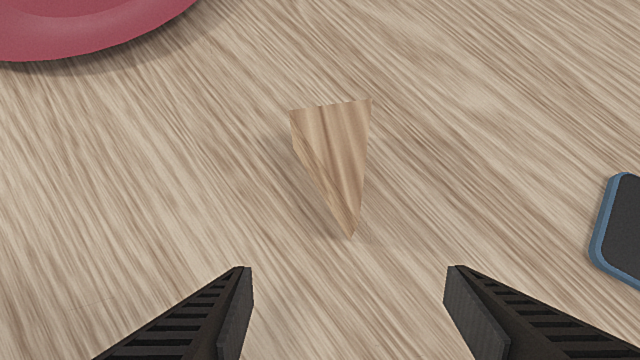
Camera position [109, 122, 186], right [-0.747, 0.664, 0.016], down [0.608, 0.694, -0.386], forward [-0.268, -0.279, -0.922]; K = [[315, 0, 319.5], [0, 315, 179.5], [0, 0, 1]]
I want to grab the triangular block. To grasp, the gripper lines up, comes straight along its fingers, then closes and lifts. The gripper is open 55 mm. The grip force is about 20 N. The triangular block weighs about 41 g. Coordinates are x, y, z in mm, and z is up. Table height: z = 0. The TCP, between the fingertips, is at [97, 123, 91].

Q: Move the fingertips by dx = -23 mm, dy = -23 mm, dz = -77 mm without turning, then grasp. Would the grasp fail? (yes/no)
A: no

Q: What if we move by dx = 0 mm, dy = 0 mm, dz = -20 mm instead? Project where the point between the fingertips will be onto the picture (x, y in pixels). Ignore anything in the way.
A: [343, 289]

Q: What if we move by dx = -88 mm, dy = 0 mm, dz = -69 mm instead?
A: [450, 185]
